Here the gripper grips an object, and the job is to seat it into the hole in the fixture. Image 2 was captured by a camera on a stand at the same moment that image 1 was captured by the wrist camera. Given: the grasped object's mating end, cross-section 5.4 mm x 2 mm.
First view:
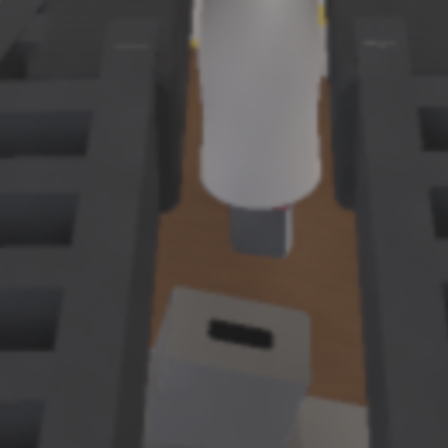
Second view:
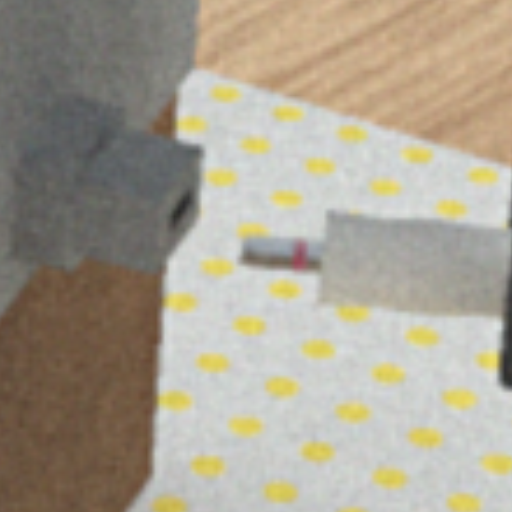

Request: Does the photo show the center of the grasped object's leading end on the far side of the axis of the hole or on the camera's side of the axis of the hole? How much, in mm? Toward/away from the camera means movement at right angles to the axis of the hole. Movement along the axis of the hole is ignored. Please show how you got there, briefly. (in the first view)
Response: The first view: tip at [261, 249], hole at [240, 334]
The second view: tip at [242, 250], hole at [180, 210]
Let g be the gap along the axis, d the offset away from the first view's camera, and s the offset to the right in the first view
s ≈ -0.8 mm
In the first view it looks 7.5 mm out along the axis: 0.77 g + 0.64 d = 7.5
In the second view it looks 2.5 mm across the axis (down is positive): 0.93 d + 0.37 s = 2.5
Solving: g = 7.2 mm, d = 3.0 mm
So: 3.0 mm to the far side

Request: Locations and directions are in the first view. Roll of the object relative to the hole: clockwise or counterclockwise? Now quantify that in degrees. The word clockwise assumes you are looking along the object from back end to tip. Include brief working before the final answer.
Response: Across its tip, its midline runs from [236, 246] to [286, 252]
Matched to the hole, that would run from [235, 250] to [286, 249]
So it's rolled about 13° clockwise
So: 13 degrees clockwise

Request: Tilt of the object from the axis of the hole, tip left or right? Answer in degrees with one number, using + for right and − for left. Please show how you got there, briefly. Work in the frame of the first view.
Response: Tip at [261, 249]
20 mm back along its center line: [260, 61]
If it were straight, that would be at [324, 68]
The difference has a component of 62.6 px left
At about 11.83 px/mm, that's 62.6 / 11.83 = 5.3 mm
Its back end leans asin(5.3 / 20) = 15° that way, so its tip points right
So: +15

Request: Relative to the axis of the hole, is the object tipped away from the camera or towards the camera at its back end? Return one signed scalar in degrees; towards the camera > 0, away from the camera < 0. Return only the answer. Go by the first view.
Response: +4
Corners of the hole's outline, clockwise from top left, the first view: [208, 317], [273, 330], [273, 351], [207, 338]
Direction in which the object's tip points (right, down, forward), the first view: [-0.03, 0.89, 0.46]
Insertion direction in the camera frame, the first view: [-0.30, 0.86, 0.42]
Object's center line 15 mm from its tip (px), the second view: [381, 262]
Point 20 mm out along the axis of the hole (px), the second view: [355, 254]
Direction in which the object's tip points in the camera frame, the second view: [-0.99, -0.10, 0.11]
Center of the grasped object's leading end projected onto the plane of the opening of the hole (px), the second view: [178, 233]
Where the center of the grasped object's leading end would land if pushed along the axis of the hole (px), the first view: [239, 311]

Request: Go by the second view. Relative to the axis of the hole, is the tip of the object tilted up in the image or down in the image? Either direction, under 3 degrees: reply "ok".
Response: Down
